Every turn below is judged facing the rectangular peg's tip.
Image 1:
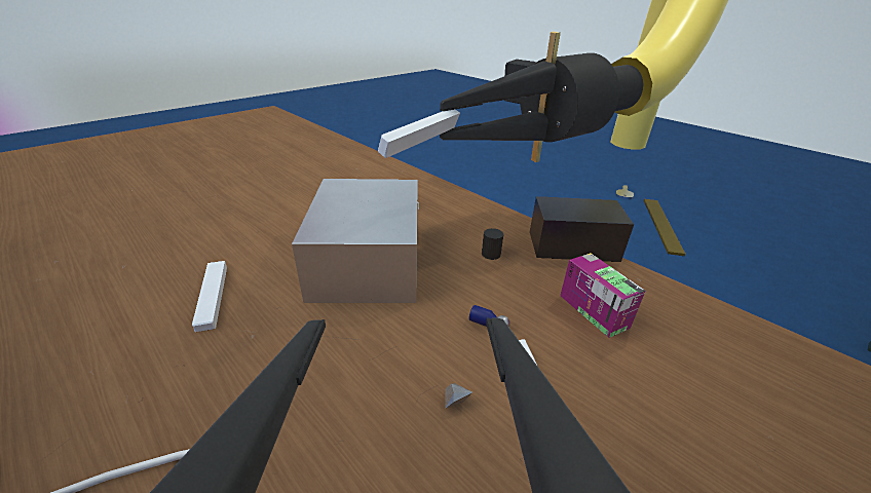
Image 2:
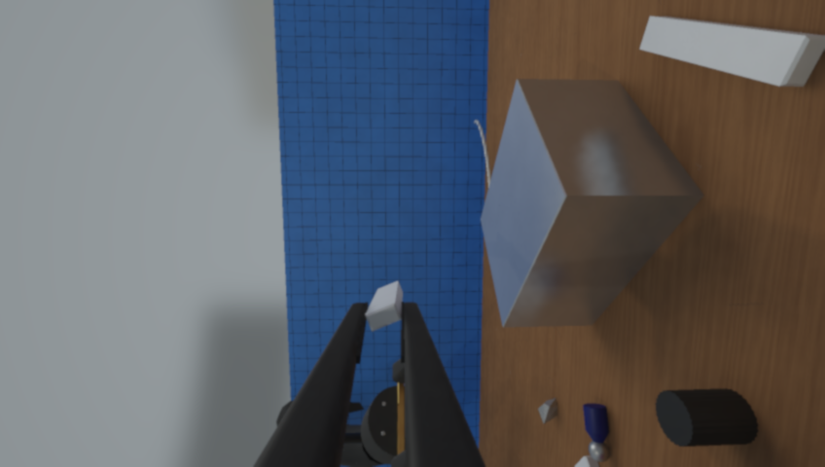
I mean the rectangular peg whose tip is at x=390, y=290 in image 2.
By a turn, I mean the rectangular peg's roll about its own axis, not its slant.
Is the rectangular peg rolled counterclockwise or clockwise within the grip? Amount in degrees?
Clockwise, 22°

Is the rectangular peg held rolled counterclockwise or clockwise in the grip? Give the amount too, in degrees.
Clockwise, 22°
